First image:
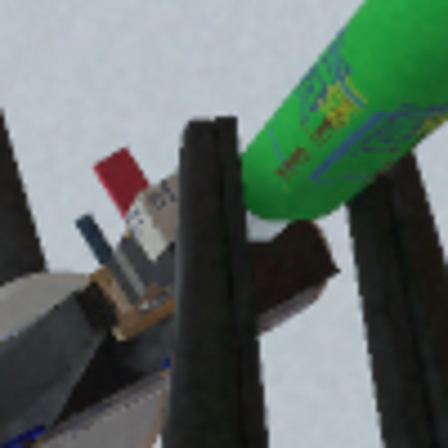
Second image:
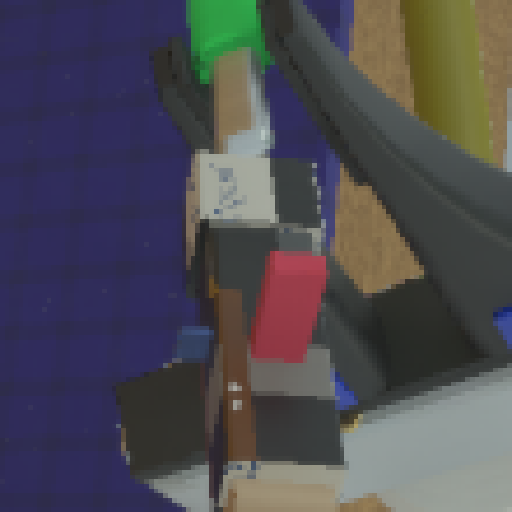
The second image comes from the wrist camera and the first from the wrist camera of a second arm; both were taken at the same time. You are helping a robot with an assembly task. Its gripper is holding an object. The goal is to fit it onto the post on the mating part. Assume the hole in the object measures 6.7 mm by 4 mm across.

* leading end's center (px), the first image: (208, 204)
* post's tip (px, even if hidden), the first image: (246, 223)
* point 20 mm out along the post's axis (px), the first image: (209, 260)
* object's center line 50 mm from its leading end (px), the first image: (147, 277)
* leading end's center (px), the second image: (246, 194)
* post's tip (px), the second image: (245, 150)
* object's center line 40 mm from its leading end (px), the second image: (275, 470)
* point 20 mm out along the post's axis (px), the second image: (259, 263)
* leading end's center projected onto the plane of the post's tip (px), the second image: (236, 111)
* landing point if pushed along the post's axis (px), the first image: (235, 171)
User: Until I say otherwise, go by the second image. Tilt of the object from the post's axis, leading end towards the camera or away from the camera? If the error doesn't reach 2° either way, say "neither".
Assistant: neither
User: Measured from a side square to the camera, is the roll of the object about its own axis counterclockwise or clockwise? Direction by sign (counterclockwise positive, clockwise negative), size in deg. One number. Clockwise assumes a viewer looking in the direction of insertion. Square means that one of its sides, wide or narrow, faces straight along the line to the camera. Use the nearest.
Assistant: -16
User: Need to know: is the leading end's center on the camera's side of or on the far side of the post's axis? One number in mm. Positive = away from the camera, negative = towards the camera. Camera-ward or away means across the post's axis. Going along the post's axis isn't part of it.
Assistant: -5
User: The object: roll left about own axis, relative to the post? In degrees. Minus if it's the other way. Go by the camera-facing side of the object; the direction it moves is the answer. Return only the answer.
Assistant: -27
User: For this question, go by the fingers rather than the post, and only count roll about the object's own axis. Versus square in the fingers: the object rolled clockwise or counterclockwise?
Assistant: clockwise
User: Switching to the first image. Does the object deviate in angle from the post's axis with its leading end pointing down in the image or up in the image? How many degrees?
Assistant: 0°
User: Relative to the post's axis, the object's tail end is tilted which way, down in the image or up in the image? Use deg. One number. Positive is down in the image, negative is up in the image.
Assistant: 0
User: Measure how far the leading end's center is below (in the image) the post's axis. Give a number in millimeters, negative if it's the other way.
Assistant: -5
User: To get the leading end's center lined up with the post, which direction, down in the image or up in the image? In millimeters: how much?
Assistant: down, 5 mm
